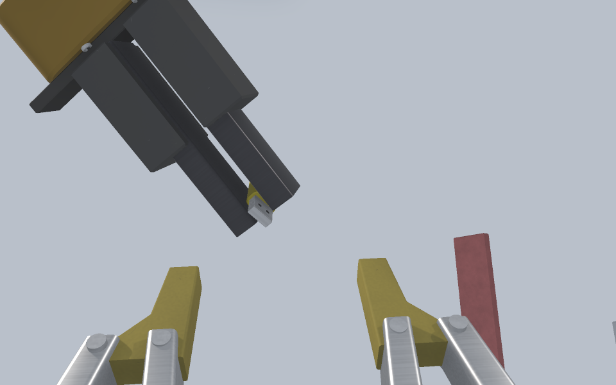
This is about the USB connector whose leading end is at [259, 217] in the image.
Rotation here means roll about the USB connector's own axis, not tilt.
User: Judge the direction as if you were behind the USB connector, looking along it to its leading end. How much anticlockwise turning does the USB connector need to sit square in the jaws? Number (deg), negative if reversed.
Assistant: +5
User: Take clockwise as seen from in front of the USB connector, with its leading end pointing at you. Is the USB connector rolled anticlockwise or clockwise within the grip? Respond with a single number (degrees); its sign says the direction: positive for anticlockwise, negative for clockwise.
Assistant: +5
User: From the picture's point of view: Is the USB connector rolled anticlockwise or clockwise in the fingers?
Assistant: Anticlockwise
